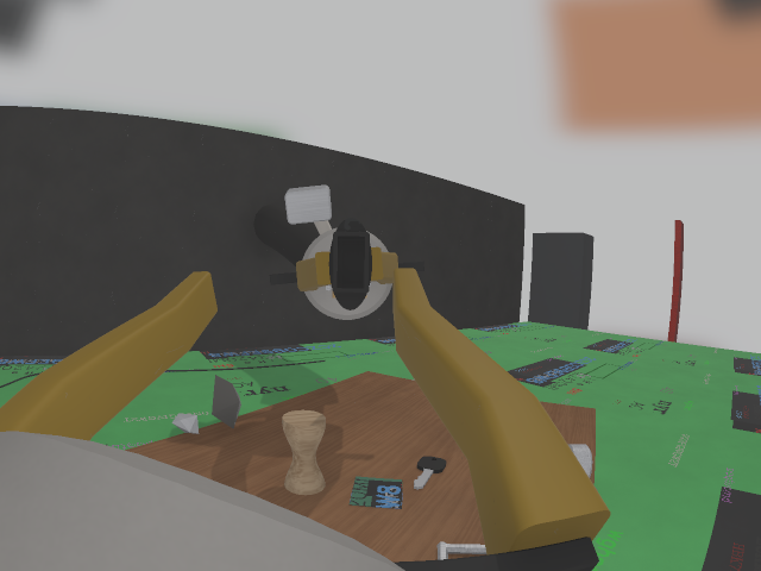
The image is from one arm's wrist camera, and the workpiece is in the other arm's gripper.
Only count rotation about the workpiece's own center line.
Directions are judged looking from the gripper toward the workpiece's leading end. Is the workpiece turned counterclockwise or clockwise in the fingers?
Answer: Counterclockwise
